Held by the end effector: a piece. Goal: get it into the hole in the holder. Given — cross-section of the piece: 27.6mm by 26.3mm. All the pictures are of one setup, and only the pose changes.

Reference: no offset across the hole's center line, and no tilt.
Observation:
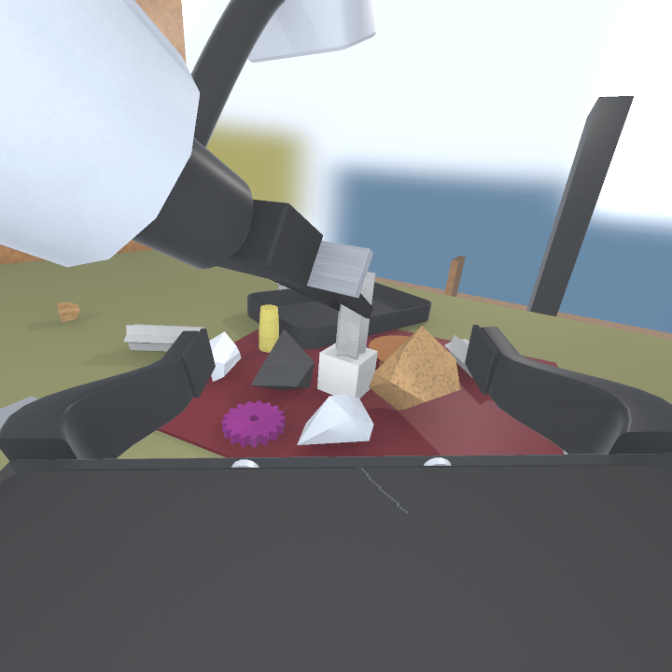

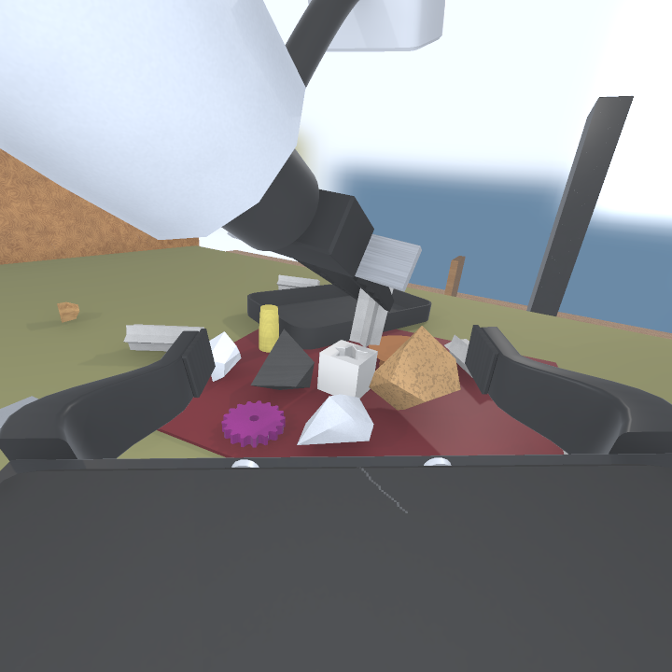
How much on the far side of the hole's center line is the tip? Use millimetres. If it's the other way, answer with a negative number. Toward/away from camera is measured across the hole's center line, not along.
14.4

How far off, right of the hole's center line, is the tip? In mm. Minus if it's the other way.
12.1

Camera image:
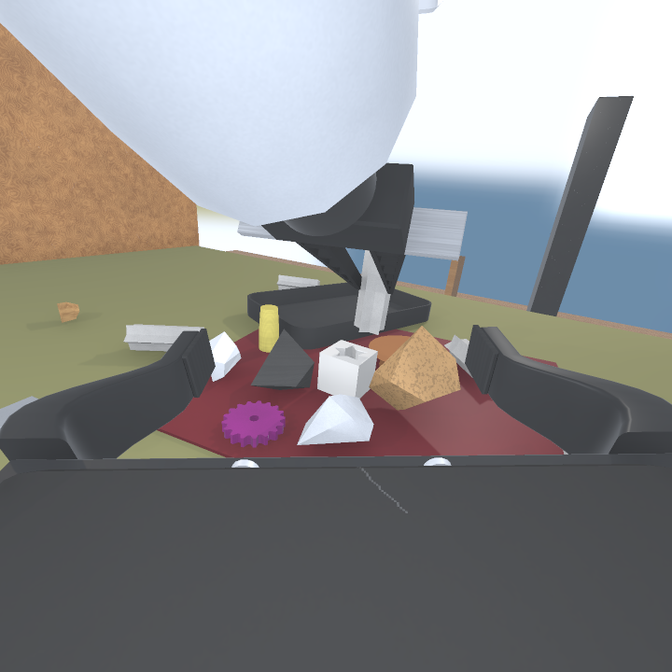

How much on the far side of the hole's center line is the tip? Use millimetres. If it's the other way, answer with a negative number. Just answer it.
12.1

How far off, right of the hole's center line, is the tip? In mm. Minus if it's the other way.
14.9

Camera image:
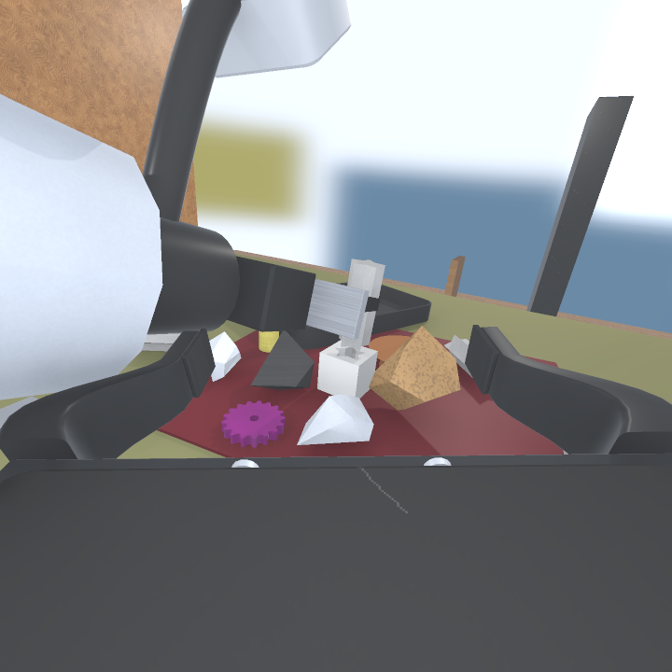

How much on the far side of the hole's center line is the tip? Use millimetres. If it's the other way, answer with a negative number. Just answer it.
-1.2

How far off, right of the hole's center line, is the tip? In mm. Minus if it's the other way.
2.3

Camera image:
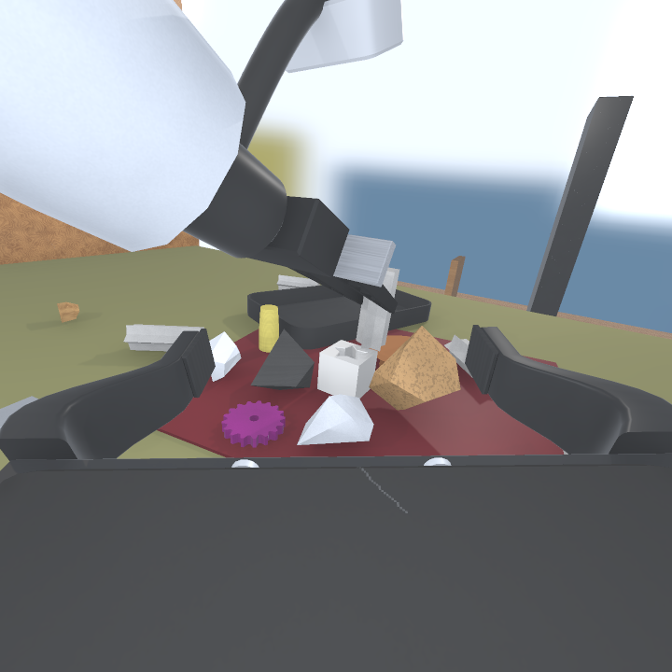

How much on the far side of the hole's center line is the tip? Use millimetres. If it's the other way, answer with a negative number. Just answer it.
15.0

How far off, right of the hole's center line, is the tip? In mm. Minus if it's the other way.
18.2

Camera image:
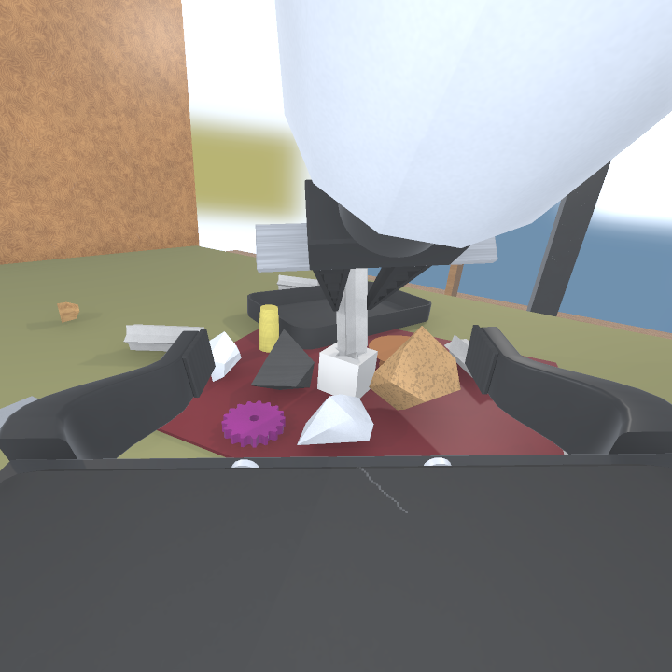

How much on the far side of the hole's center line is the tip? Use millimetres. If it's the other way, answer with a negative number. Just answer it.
-1.9

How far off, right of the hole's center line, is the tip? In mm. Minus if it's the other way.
3.6

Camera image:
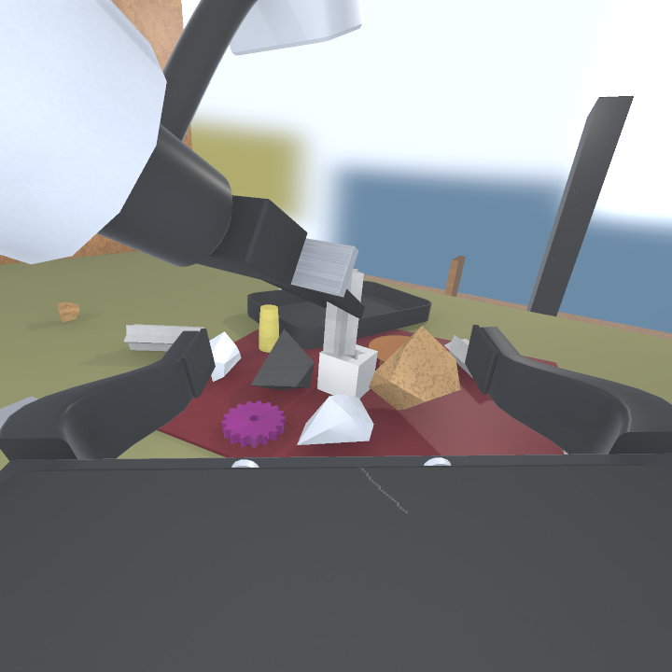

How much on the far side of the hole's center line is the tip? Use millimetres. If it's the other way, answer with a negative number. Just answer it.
-3.4

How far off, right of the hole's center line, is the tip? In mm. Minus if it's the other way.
-8.9
